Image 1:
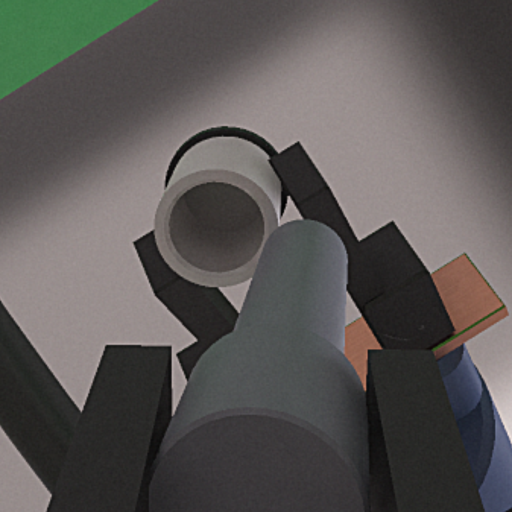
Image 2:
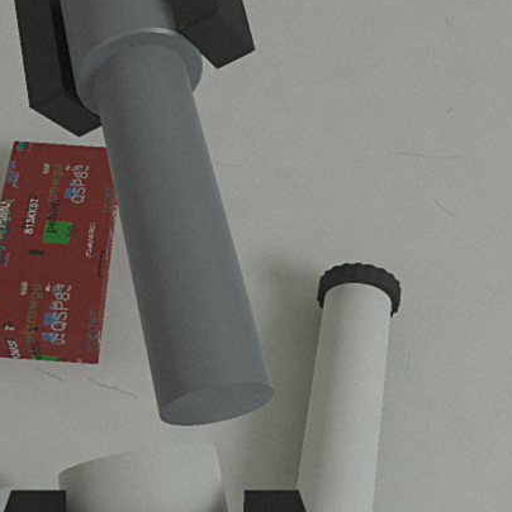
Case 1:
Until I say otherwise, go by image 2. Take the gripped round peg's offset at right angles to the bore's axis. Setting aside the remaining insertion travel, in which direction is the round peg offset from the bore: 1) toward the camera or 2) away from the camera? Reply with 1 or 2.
1
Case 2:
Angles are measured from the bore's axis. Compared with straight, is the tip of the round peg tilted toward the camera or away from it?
The tip is tilted 6° toward the camera.
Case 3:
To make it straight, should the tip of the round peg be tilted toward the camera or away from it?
The tip should be tilted 6° away from the camera.
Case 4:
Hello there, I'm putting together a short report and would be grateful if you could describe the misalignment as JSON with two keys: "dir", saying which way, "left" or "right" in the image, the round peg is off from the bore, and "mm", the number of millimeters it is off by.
{"dir": "right", "mm": 12.8}
